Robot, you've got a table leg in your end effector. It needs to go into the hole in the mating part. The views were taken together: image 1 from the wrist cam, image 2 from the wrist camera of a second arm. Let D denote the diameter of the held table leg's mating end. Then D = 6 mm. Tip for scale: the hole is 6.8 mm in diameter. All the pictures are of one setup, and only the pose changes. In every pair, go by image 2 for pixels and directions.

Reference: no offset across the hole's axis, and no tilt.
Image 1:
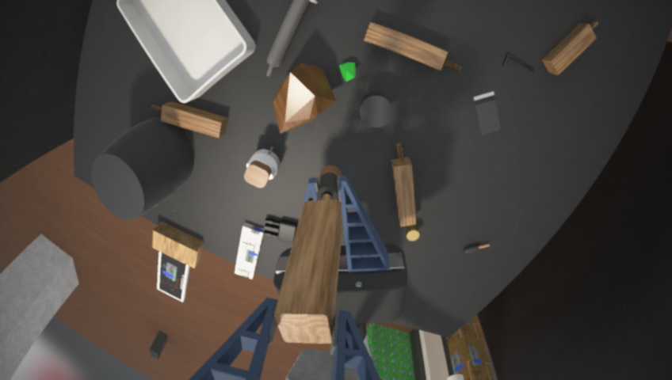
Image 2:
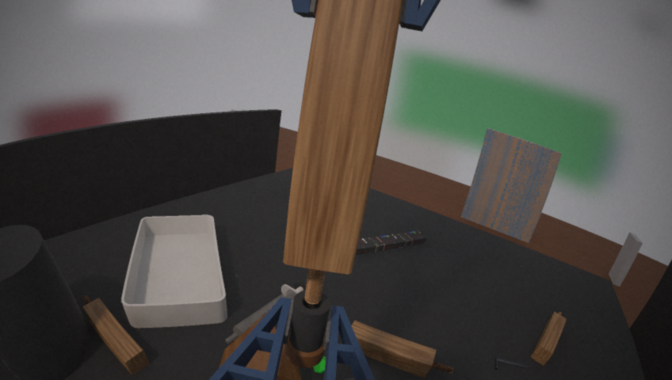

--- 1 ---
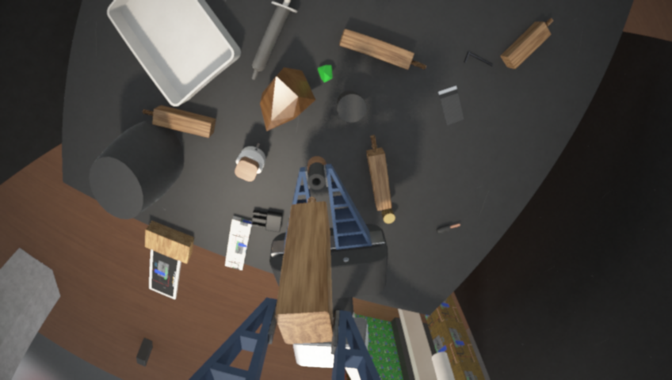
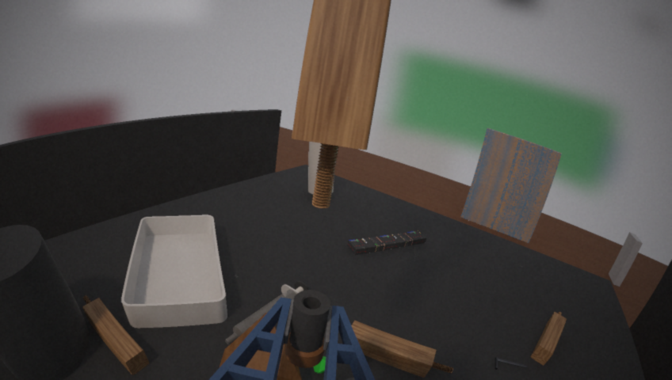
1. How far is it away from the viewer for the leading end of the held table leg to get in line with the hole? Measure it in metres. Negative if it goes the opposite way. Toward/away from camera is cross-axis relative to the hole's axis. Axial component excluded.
-0.006
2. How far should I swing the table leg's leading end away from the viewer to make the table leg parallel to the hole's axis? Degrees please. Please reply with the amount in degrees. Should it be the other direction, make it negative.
2.3
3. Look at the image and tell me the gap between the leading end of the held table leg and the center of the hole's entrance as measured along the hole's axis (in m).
0.037

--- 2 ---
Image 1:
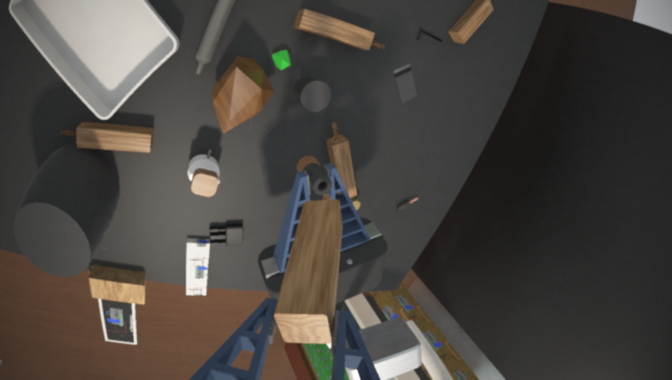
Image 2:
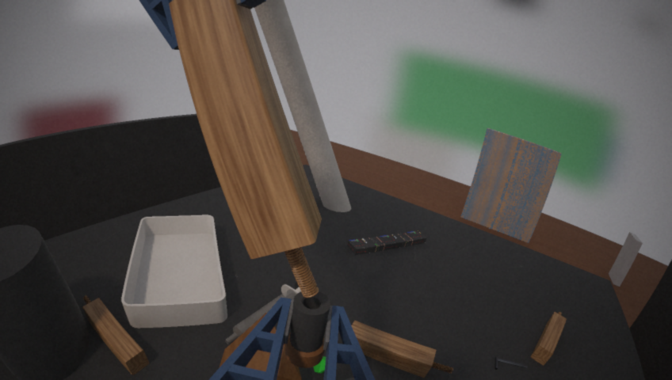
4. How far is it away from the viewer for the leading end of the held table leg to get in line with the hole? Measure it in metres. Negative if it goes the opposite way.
0.004
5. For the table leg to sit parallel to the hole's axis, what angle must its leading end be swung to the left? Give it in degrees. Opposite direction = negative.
26.7
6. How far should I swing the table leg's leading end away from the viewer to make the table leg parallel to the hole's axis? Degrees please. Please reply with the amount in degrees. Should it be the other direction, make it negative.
7.3
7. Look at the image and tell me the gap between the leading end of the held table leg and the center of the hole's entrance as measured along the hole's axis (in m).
0.008
